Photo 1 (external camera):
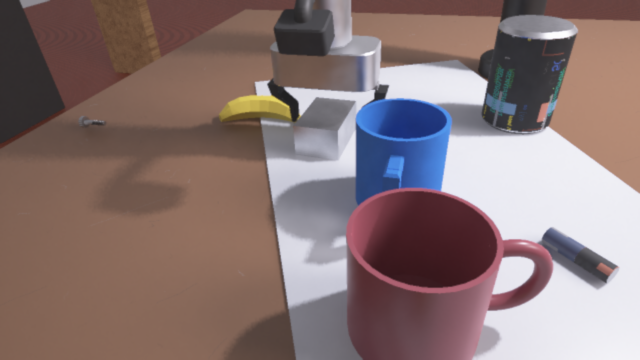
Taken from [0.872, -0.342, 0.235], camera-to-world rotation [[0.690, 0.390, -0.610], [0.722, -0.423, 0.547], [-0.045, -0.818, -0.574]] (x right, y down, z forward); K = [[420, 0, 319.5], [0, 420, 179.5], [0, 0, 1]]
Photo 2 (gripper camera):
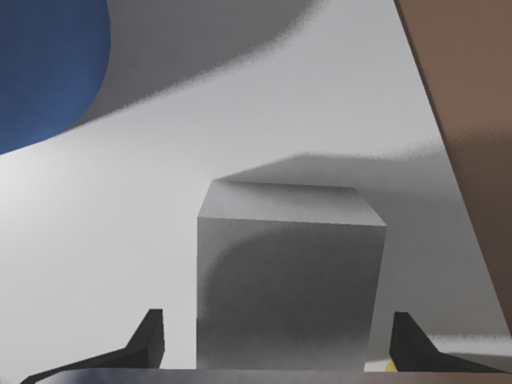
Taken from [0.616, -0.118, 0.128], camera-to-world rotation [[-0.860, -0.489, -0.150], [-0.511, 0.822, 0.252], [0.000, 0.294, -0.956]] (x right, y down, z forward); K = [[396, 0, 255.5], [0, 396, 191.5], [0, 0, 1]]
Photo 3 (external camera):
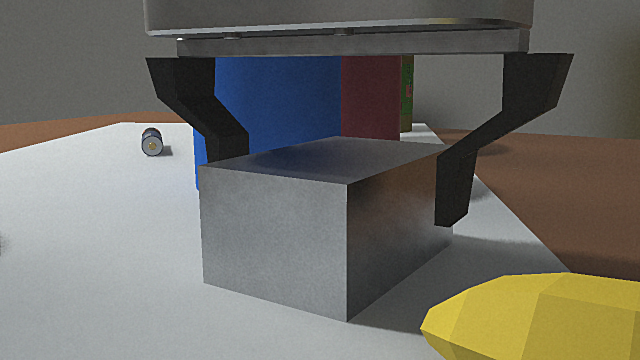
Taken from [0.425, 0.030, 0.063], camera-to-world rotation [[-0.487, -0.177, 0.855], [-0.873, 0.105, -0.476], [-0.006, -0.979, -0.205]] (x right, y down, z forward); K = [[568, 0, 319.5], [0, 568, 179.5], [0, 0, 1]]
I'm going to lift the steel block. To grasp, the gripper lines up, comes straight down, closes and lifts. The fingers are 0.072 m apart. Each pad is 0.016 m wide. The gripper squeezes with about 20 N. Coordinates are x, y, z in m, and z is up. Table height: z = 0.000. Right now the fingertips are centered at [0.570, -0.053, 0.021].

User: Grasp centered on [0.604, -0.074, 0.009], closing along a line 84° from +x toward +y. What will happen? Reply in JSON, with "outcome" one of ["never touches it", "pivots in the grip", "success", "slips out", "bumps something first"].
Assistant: {"outcome": "slips out"}
